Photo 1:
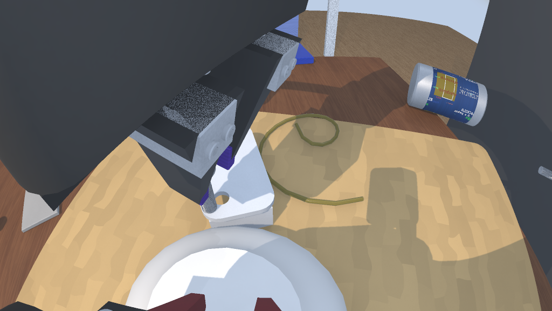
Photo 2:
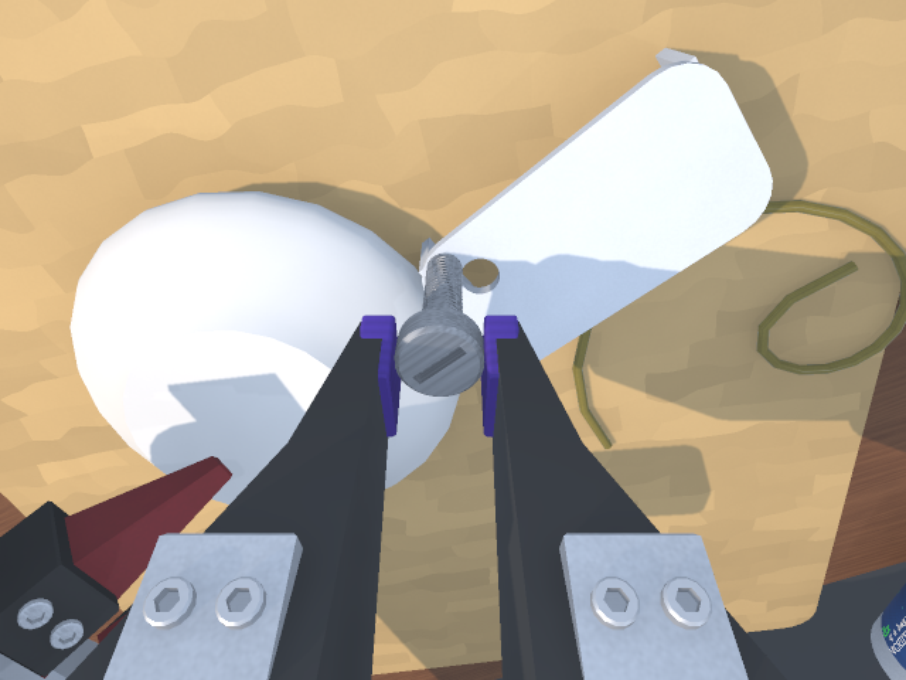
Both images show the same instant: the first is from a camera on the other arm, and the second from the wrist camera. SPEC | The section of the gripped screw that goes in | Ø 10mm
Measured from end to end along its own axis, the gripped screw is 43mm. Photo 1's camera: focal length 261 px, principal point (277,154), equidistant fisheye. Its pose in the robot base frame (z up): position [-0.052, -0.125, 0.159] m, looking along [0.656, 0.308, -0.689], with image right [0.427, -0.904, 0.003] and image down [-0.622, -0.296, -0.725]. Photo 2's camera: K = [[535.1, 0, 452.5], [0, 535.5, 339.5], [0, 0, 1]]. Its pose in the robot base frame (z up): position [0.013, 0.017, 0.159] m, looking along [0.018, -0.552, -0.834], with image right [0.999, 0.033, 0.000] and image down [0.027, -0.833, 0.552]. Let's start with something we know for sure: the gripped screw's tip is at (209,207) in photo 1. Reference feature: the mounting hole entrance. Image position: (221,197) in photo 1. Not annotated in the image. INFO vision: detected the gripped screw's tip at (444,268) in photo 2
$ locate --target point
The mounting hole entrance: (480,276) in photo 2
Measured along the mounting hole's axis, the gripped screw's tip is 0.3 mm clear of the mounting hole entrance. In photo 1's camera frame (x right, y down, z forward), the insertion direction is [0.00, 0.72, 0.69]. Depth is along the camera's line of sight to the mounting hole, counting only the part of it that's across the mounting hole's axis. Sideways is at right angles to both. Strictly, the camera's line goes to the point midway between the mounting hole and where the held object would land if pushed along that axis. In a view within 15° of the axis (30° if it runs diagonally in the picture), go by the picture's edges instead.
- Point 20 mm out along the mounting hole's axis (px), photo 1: (215,177)
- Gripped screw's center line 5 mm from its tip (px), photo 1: (208,202)
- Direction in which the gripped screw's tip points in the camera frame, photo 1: [-0.02, 0.71, 0.71]
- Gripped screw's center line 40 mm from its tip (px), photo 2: (439,356)
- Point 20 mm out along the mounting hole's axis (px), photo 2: (483,313)
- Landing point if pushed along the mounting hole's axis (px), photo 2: (444,268)
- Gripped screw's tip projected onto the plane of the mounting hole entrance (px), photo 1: (209,207)
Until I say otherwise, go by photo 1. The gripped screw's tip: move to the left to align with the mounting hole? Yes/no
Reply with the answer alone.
No
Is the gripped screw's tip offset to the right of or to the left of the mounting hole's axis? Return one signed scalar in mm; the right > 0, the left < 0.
-8.8
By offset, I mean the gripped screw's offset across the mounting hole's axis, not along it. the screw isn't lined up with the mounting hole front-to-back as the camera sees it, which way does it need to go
back, away from the camera
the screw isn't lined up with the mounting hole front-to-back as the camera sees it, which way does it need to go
back, away from the camera
